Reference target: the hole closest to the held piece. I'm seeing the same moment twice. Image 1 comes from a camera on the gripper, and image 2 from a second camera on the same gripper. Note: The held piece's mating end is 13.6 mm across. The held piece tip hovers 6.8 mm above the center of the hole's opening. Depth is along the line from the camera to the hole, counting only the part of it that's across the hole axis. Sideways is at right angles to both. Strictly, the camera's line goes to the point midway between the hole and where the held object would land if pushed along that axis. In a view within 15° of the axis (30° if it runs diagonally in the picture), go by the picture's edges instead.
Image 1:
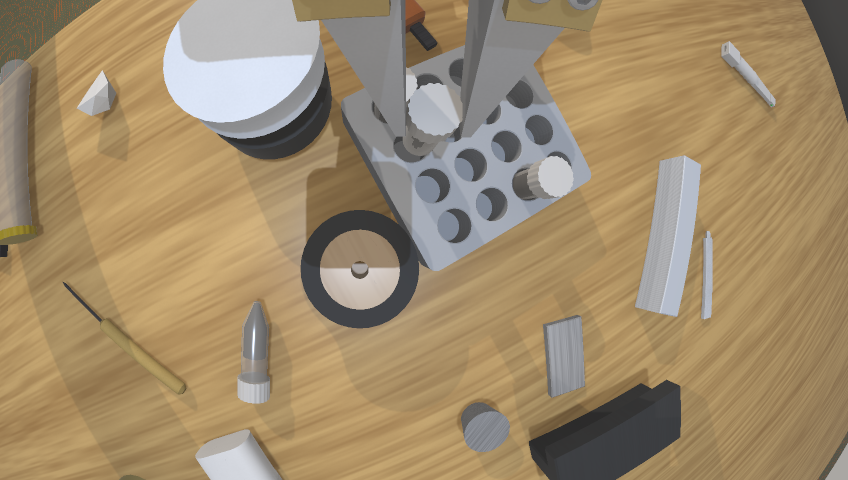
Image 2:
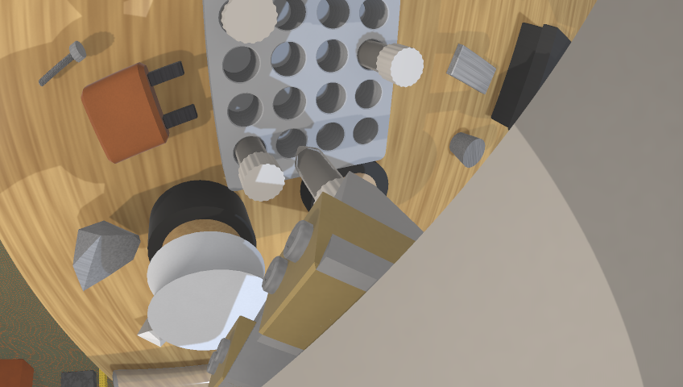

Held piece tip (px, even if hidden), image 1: (415, 146)
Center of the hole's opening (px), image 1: (411, 145)
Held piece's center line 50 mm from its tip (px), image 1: (436, 109)
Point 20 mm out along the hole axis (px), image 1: (417, 134)
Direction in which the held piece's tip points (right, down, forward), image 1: [-0.13, -0.01, 0.99]
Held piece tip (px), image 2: (300, 149)
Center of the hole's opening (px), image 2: (291, 144)
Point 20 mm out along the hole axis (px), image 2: (306, 163)
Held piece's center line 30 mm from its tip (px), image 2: (325, 183)
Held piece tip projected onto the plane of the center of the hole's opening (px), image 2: (296, 143)
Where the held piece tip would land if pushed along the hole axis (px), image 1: (413, 149)
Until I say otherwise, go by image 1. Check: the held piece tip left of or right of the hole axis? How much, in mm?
Right, 1.9 mm
